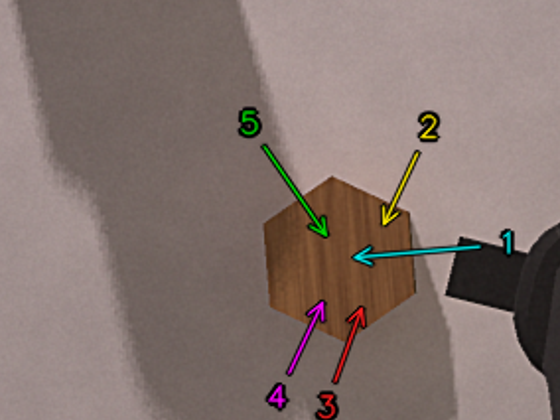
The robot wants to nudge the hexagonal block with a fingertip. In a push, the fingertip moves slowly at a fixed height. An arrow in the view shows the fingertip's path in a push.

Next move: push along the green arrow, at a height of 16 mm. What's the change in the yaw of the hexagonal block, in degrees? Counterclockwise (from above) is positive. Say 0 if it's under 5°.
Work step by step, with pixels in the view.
The push goes from (264, 146) to (325, 234).
In the view, it goes mostly down.
The center of mass is at (341, 258).
The push's line passes through the center of mass.
Pushing down, through the center of mass, slides it with almost no turn.
Answer: 0
